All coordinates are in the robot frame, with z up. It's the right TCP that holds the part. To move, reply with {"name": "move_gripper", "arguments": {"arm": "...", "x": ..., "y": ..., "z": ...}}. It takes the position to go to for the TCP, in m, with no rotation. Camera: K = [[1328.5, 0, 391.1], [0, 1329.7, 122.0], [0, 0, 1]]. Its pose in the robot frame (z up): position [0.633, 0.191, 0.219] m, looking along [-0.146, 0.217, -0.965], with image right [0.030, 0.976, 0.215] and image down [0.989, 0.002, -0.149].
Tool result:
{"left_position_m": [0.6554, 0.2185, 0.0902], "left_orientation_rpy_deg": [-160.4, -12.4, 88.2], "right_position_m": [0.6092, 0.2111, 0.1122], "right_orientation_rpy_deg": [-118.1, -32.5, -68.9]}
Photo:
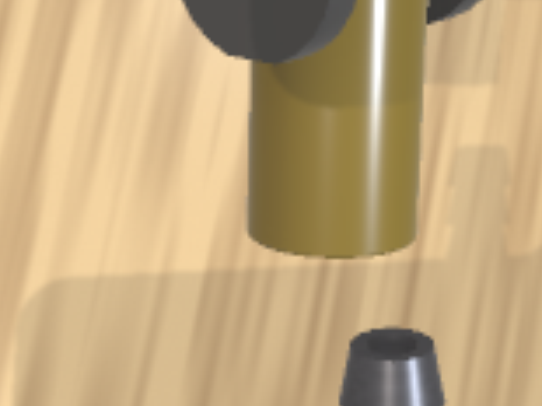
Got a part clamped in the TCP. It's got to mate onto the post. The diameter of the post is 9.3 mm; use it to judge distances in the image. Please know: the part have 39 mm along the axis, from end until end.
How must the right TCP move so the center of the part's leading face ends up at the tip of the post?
{"name": "move_gripper", "arguments": {"arm": "right", "x": 0.6186, "y": 0.2164, "z": 0.1107}}
